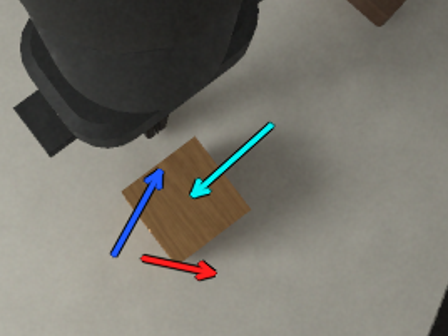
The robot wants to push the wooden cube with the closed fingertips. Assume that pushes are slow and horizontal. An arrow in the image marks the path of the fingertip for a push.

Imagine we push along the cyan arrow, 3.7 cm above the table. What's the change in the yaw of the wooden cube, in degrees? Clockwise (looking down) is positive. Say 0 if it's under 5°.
0
